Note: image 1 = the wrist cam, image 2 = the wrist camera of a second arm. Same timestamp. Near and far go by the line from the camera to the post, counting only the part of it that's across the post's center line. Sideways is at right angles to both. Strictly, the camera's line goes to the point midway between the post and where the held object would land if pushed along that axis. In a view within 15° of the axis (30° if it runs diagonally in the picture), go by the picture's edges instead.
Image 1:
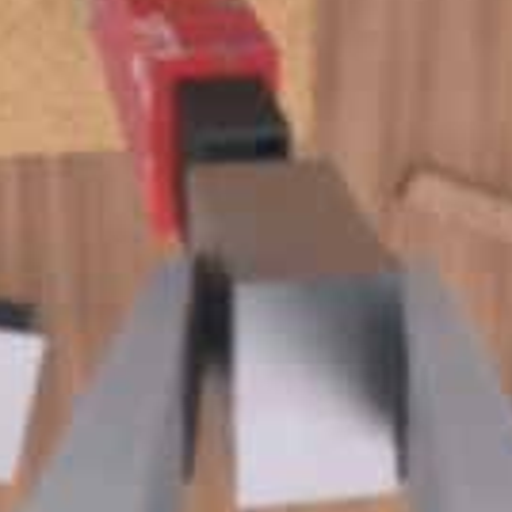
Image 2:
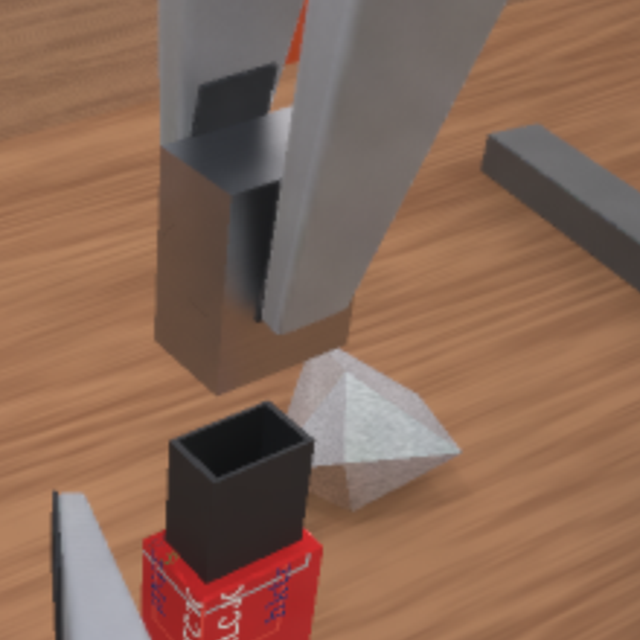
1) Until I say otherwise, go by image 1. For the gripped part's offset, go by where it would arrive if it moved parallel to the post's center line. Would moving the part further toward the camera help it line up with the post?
No
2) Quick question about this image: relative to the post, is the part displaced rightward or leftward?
It's displaced leftward.
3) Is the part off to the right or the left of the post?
It's off to the left.
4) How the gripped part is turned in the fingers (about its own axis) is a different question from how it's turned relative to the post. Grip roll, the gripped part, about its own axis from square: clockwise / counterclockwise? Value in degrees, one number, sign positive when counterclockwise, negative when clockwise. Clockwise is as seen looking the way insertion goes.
0
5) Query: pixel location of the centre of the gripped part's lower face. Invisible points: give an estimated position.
[259, 259]
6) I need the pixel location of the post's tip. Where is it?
[243, 204]
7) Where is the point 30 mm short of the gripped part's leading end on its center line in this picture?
[311, 379]
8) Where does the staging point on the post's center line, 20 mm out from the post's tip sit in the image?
[272, 268]
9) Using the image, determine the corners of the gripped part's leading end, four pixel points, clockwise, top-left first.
[187, 165], [329, 156], [327, 348], [190, 360]
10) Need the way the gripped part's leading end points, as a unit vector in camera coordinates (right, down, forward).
[-0.20, -0.30, 0.93]
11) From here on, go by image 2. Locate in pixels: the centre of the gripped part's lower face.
[249, 344]
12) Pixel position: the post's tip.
[242, 440]
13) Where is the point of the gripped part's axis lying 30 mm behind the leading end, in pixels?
[266, 164]
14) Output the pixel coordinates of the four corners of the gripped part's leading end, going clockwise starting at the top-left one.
[154, 342], [280, 295], [346, 346], [216, 398]
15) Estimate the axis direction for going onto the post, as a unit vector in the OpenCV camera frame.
[0.03, 0.80, 0.60]
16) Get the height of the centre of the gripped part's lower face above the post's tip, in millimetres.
20.6 mm
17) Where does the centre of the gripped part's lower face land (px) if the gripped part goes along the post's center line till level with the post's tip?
[240, 448]
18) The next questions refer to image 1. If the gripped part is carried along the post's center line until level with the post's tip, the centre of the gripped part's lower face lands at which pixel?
[230, 194]
